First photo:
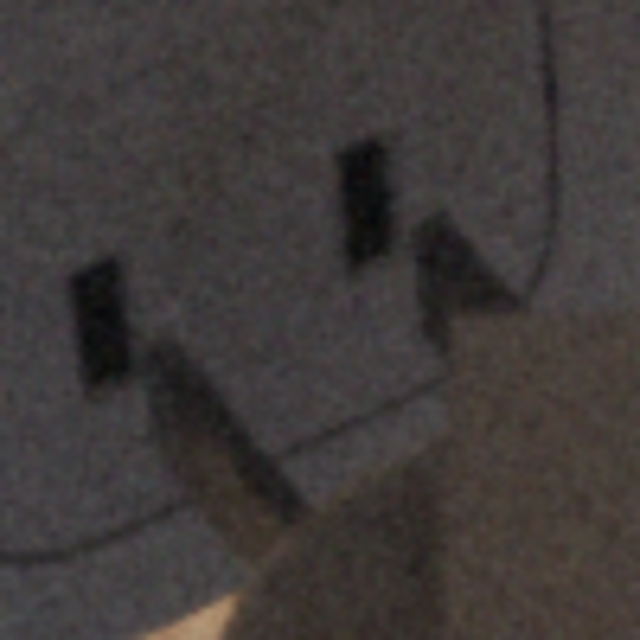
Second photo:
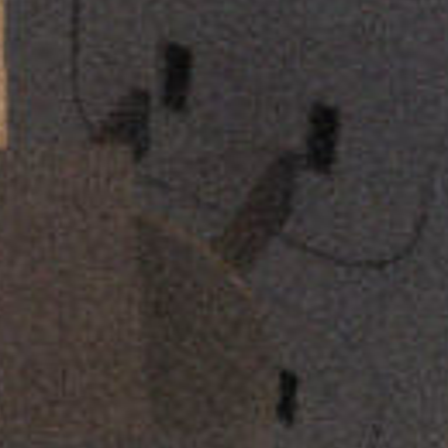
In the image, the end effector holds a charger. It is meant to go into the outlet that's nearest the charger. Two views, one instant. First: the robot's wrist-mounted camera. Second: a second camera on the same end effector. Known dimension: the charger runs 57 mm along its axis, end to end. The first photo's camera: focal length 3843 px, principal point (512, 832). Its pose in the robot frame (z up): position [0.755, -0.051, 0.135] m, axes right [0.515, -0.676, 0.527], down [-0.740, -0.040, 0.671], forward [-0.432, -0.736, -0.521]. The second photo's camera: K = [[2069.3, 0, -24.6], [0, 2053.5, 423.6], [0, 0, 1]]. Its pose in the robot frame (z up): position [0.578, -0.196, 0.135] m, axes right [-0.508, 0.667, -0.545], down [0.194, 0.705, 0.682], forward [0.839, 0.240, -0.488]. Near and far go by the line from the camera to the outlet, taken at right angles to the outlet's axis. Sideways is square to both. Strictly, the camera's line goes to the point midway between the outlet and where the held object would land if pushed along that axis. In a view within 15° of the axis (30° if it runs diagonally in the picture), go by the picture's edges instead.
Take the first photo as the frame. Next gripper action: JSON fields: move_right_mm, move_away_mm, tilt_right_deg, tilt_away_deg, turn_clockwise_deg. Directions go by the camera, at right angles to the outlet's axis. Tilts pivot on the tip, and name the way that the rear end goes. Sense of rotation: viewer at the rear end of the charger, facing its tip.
{"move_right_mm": -0.1, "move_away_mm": 0.1, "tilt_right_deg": 0, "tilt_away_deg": 0, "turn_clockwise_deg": 0}
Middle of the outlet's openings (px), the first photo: (241, 267)
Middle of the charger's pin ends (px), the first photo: (295, 329)
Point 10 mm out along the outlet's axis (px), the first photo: (362, 414)
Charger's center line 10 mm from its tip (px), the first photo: (419, 478)
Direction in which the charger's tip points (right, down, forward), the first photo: [-0.53, -0.67, 0.53]
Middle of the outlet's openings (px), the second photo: (245, 110)
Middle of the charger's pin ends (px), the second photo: (216, 146)
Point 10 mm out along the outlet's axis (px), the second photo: (181, 190)
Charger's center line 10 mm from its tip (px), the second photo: (150, 229)
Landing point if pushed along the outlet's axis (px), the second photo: (244, 110)
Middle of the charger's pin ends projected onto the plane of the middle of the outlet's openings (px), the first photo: (242, 265)

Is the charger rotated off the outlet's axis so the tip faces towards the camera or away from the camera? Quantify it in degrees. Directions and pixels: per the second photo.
0°
